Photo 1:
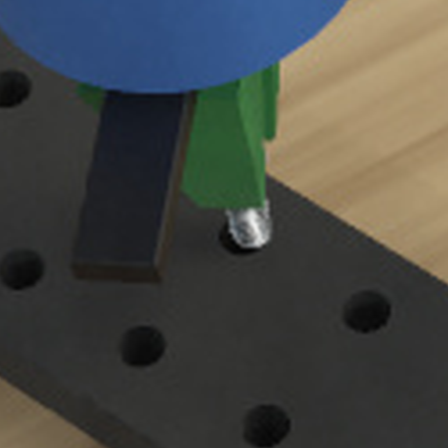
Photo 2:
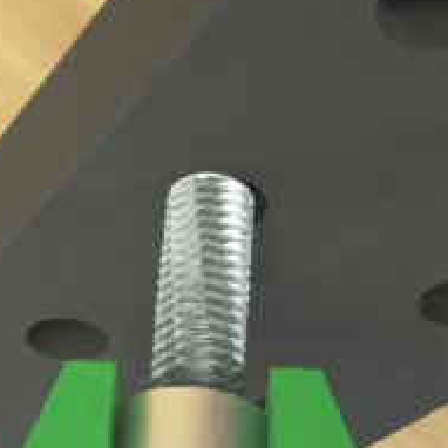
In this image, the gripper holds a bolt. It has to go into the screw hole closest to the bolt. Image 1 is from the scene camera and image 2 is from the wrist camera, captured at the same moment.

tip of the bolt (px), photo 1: (253, 232)
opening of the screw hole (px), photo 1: (243, 235)
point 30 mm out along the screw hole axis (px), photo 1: (218, 144)
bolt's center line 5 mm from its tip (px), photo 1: (249, 216)
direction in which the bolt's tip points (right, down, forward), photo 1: [0.05, 0.49, 0.87]
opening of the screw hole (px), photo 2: (216, 206)
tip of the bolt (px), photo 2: (210, 196)
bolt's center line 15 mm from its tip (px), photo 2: (199, 338)
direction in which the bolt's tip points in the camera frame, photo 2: [0.07, -0.82, 0.57]
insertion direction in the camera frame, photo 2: [0.03, -0.82, 0.57]
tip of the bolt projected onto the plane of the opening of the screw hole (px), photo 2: (210, 193)
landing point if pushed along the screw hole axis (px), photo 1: (253, 233)
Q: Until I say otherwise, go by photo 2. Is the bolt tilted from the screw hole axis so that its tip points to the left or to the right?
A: right
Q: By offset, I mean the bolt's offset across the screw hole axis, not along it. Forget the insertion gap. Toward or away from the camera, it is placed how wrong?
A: Too much toward the camera
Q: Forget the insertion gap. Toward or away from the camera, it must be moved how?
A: Away from the camera
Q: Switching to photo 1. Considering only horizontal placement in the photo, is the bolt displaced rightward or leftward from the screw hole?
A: It's displaced rightward.
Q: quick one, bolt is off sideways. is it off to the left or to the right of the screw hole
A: to the right
